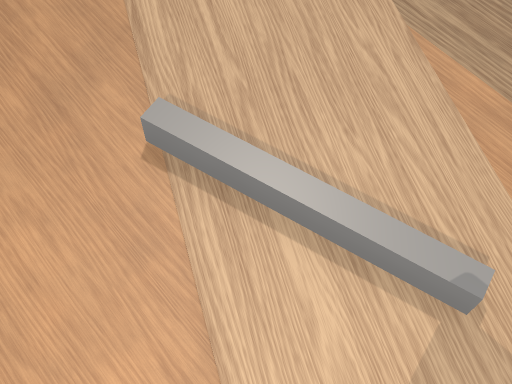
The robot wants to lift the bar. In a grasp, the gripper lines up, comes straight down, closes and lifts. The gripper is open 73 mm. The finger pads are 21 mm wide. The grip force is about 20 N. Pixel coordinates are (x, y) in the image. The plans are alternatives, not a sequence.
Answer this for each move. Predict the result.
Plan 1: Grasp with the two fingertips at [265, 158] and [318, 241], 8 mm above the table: A finger hits the bar on the way in.
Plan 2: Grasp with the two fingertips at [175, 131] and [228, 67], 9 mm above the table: A finger hits the bar on the way in.
